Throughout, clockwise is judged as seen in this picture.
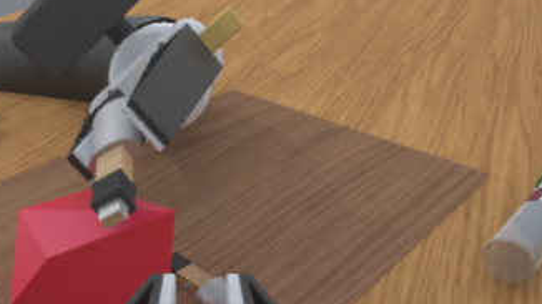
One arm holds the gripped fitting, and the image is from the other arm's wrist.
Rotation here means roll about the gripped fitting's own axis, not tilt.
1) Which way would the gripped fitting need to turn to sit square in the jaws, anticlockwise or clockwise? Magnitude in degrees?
anticlockwise, 10.3 degrees
